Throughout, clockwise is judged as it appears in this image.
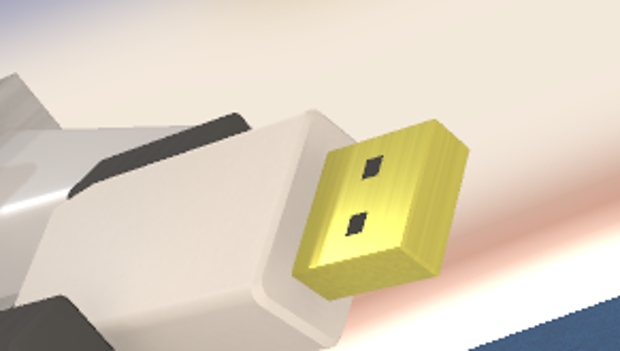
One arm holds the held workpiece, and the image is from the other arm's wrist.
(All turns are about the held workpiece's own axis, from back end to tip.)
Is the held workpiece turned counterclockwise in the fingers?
Yes
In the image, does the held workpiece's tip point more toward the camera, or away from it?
Toward
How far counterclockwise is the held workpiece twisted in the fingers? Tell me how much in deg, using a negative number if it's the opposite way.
20.5
